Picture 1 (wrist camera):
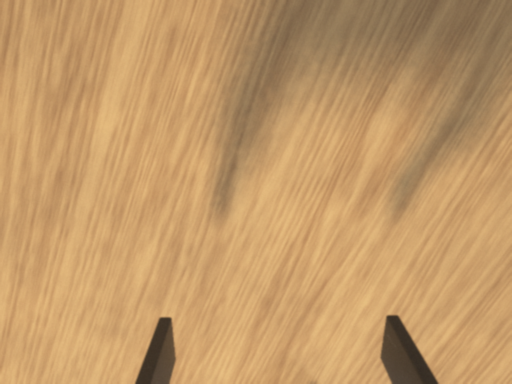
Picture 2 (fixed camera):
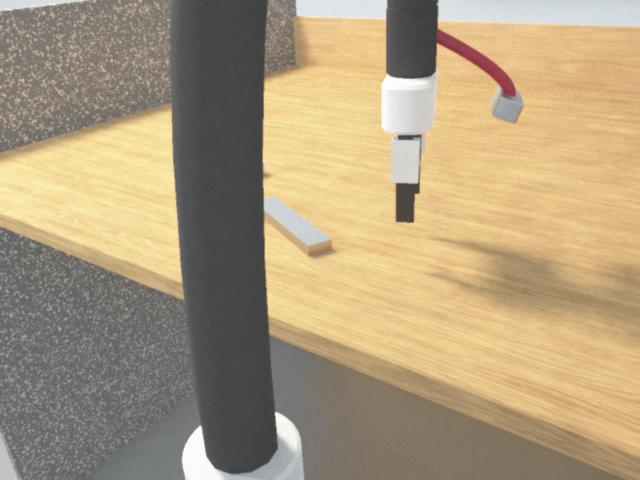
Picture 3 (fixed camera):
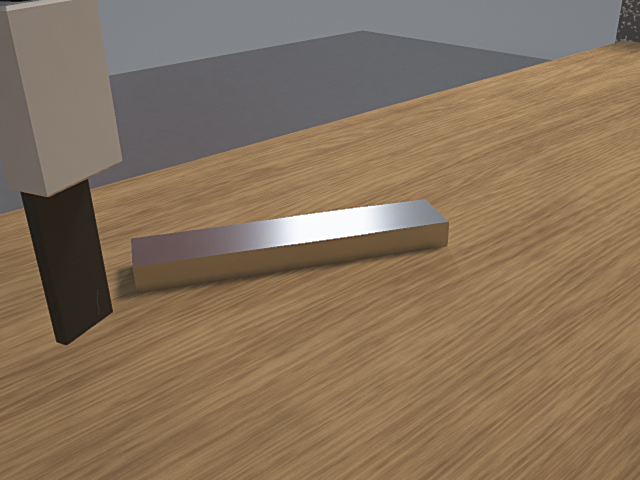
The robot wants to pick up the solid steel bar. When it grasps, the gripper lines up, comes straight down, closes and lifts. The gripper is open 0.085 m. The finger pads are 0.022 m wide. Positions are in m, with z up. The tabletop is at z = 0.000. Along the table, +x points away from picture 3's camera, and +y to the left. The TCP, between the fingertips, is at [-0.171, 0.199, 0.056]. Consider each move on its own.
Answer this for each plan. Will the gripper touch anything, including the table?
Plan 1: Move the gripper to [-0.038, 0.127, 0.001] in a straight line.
Yes
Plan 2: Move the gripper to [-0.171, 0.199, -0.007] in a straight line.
Yes
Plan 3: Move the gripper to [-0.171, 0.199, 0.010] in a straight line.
No
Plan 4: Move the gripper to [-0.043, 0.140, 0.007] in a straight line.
Yes
